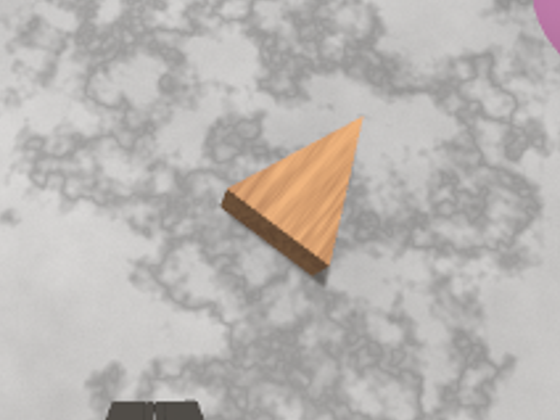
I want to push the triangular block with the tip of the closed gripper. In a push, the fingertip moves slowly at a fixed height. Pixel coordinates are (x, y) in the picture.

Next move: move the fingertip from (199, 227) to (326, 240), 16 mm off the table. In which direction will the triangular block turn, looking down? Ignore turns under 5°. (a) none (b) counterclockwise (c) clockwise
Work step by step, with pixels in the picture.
In the picture, it goes mostly right.
The center of mass is at (299, 198).
The push's line passes below the center of mass.
Pushing right, below the center of mass, turns it counterclockwise.
Answer: b
